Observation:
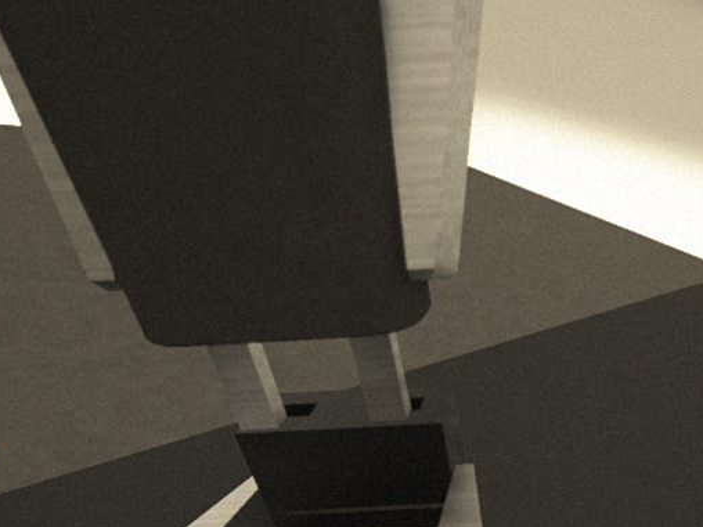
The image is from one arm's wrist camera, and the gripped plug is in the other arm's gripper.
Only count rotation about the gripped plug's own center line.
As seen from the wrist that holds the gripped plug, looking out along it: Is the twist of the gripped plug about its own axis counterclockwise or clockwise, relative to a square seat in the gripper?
Counterclockwise
